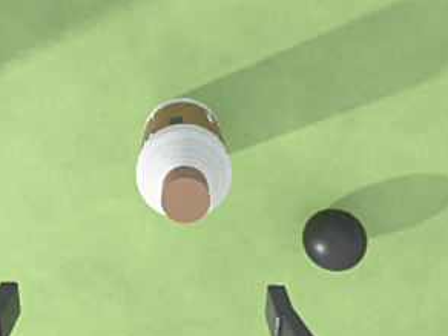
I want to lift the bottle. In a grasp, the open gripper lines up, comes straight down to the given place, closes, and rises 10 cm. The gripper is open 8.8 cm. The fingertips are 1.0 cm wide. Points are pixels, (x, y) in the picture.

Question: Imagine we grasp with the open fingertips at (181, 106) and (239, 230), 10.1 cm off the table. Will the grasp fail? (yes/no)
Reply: yes
